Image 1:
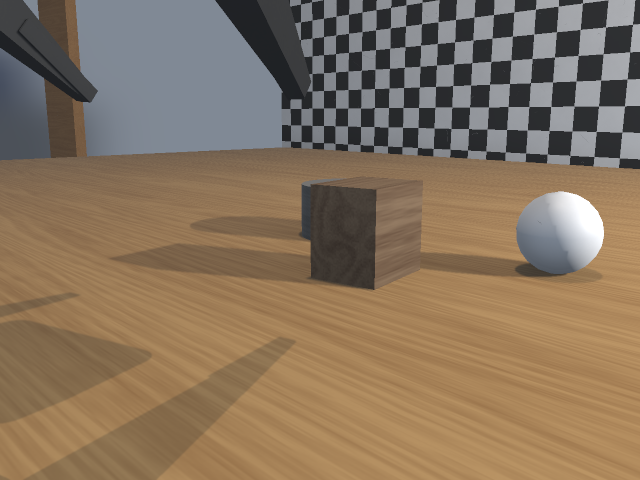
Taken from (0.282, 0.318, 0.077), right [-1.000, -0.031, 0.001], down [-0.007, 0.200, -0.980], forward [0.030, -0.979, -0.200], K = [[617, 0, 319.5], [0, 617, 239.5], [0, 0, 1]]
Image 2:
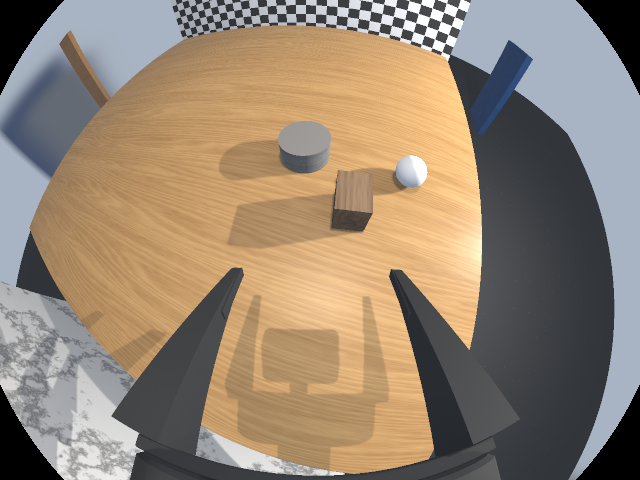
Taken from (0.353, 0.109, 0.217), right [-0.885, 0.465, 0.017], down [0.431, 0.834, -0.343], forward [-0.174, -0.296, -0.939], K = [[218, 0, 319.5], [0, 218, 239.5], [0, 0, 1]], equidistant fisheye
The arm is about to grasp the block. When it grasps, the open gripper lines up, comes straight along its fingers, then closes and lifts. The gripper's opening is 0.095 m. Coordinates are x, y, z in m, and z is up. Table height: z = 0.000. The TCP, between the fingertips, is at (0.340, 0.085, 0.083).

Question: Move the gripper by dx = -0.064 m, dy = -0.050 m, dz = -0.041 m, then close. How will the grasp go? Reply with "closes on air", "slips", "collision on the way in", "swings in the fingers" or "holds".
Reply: holds

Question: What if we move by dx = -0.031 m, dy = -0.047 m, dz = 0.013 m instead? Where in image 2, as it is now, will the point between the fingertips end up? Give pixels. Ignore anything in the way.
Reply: (324, 185)

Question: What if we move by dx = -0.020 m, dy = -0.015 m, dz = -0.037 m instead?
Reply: (329, 254)

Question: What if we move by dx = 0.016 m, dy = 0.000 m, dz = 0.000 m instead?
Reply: (293, 284)

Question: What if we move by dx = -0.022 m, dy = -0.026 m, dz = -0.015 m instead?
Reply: (327, 232)
